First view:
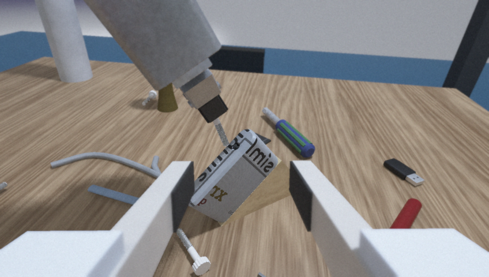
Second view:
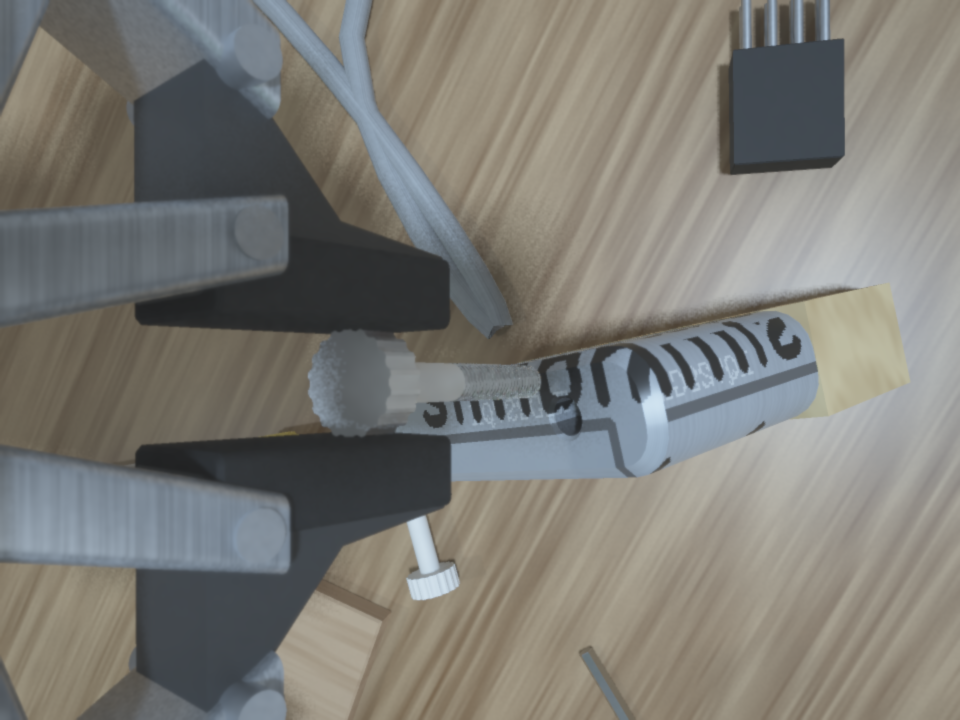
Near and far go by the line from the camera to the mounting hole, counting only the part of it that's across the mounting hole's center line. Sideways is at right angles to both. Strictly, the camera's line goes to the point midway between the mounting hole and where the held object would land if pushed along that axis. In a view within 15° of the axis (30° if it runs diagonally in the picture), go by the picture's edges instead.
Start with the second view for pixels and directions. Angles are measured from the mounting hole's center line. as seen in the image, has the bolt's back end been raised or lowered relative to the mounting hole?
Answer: it's been raised.

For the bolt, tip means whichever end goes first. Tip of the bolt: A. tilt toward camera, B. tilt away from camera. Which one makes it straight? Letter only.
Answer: A

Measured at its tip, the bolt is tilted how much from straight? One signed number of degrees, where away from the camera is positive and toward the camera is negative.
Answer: +21°

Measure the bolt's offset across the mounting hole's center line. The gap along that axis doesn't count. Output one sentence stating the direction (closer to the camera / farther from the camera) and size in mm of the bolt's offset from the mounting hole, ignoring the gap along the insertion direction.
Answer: The bolt is 3.5 mm farther from the camera.

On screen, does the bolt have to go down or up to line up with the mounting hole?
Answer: Down

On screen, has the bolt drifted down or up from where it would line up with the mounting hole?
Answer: Up
